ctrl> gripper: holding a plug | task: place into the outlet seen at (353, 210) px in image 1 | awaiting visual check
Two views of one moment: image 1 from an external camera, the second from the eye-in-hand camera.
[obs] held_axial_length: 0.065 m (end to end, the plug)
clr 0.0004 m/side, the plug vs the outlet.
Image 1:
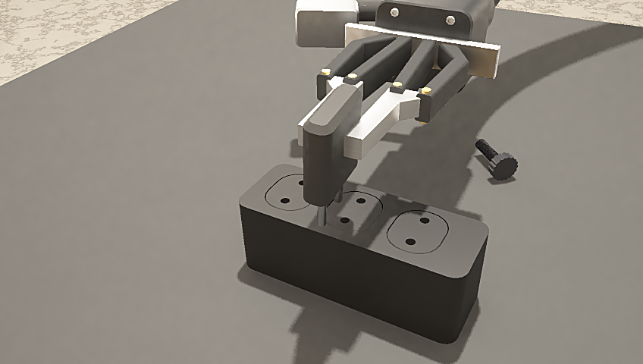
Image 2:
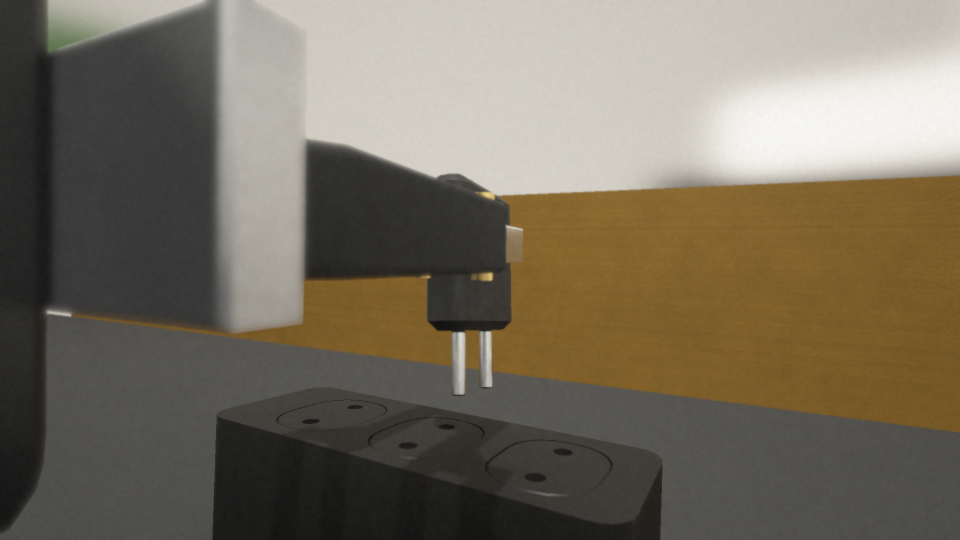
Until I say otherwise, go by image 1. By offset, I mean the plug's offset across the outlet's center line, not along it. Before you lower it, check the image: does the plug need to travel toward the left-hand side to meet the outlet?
No

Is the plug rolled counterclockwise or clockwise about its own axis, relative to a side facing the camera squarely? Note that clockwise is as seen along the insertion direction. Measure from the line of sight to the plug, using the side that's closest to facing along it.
Clockwise

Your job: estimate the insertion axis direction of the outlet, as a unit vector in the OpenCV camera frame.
[0.02, 0.82, 0.57]

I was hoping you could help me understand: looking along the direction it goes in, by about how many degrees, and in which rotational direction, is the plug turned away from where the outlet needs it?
3° counterclockwise

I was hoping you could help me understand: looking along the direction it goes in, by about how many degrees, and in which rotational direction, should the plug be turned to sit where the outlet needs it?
3° clockwise

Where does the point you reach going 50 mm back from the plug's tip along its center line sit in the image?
[333, 131]

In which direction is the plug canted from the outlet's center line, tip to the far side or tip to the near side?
Far side

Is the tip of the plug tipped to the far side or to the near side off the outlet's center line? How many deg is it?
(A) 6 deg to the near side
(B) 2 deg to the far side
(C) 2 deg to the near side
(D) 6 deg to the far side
D

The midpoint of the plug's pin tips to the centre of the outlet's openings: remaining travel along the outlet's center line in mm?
9.6 mm

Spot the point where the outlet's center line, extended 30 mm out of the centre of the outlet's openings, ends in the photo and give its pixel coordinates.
[353, 162]

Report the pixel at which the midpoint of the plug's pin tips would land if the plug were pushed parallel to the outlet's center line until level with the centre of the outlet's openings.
[330, 226]

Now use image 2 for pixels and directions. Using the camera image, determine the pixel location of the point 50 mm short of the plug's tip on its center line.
[472, 233]

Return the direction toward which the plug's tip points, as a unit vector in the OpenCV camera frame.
[0.01, 0.99, -0.11]

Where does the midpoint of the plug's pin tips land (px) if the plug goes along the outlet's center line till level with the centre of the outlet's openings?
[471, 422]

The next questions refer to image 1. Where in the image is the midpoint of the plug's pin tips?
[330, 212]

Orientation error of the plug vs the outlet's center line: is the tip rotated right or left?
Left

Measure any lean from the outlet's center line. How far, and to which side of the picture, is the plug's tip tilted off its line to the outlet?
2° to the left

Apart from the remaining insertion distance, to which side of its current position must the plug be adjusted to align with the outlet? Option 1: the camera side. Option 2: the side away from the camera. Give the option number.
2

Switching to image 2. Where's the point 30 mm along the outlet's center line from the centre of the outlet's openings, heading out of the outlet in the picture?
[431, 329]

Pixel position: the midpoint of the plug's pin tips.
[472, 391]

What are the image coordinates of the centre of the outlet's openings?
[428, 435]

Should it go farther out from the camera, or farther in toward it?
Farther in toward the camera, 13.0 mm.

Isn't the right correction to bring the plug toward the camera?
Yes
